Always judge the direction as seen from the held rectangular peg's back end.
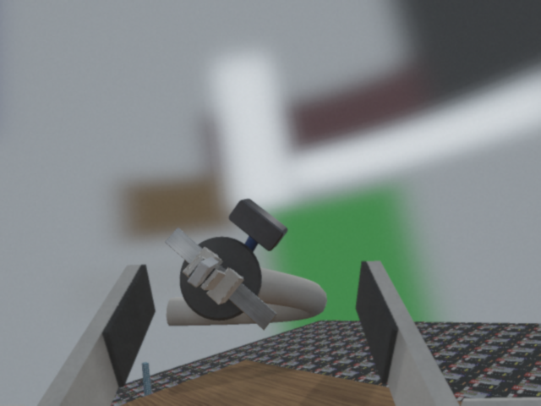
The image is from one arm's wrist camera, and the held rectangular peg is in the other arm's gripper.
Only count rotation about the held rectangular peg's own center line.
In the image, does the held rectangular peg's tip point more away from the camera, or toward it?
Toward
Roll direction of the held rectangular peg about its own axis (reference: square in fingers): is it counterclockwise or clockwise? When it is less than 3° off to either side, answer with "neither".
Clockwise
